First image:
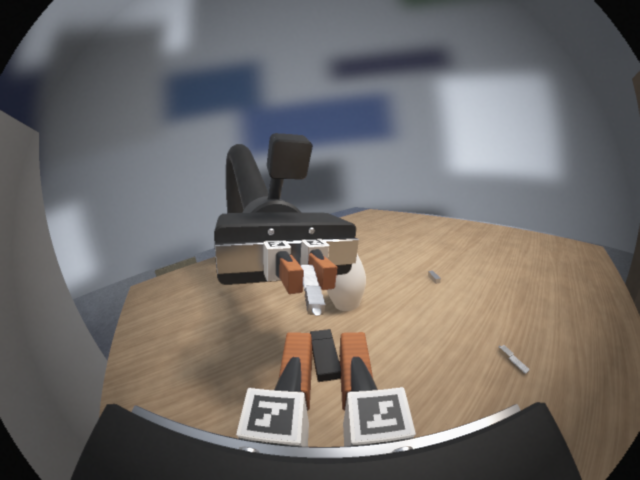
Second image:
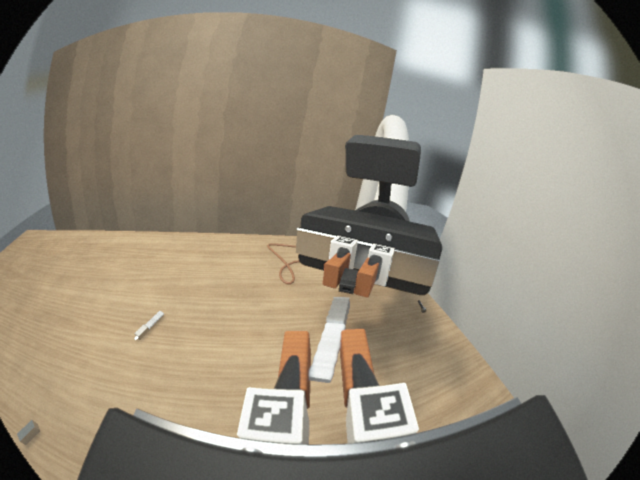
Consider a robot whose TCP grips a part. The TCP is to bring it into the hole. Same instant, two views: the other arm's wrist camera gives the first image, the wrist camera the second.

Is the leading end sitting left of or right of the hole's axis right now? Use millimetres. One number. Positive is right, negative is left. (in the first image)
0.5
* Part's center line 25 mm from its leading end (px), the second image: (334, 327)
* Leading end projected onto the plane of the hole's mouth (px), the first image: (321, 332)
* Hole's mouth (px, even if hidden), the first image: (320, 334)
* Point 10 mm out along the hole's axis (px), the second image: (344, 297)
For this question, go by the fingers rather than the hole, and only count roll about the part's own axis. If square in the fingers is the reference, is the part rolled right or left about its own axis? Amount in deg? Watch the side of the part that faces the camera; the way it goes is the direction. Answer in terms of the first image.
Unclear from this view: probably between 11.0° left and 24.0° right. A closer look or another angle would help.
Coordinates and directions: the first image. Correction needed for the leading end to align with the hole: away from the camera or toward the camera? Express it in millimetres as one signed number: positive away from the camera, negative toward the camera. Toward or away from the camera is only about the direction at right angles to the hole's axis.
1.0
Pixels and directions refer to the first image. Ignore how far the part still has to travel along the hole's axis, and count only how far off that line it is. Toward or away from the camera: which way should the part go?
Away from the camera
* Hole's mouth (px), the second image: (346, 289)
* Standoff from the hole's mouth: 11.9 mm
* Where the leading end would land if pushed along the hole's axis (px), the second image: (346, 287)
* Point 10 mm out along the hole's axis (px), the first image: (317, 319)
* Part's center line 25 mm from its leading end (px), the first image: (311, 289)
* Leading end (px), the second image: (343, 297)
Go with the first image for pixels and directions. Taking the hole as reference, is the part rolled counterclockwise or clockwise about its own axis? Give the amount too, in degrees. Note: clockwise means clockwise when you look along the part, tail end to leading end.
Hard to tell from this view: somewhere between 2.0° clockwise and 32.0° counterclockwise. I'd look again from closer, or from another side.
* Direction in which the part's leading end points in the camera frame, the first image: [0.16, 0.35, -0.92]
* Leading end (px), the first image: (317, 315)
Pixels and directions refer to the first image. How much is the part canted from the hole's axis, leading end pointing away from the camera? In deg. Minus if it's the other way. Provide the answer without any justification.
-3.2
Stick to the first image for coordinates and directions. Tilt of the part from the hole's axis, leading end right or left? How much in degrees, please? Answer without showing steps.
0.5° right
